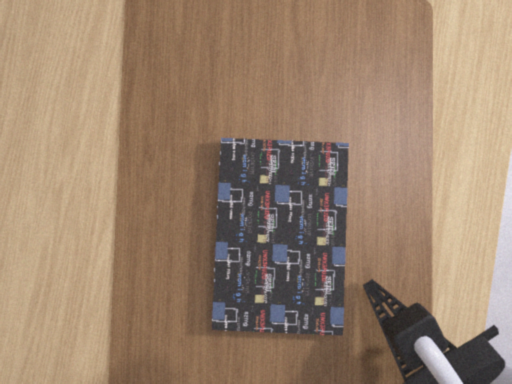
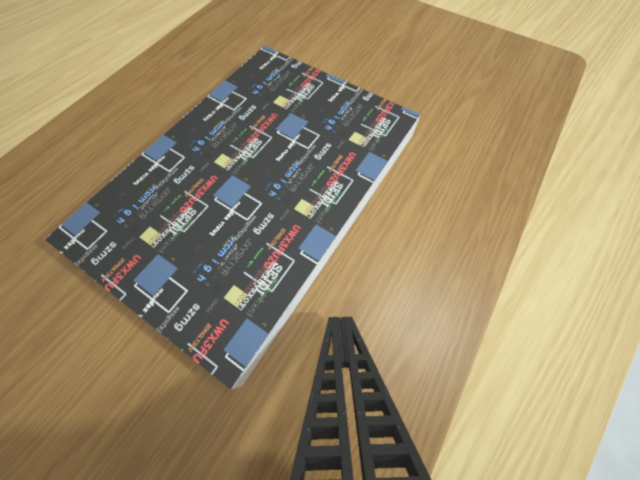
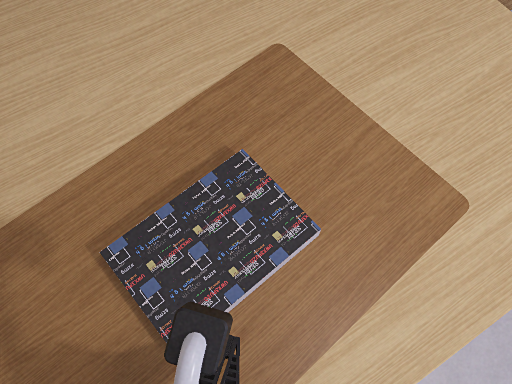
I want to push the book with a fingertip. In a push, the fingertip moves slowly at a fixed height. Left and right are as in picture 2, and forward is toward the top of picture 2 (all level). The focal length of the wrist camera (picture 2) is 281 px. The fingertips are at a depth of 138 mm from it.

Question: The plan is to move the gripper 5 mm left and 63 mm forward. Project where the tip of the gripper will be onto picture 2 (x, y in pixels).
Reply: [327, 207]

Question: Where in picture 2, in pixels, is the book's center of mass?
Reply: [255, 180]

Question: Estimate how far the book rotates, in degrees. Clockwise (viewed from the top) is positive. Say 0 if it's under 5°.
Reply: -11
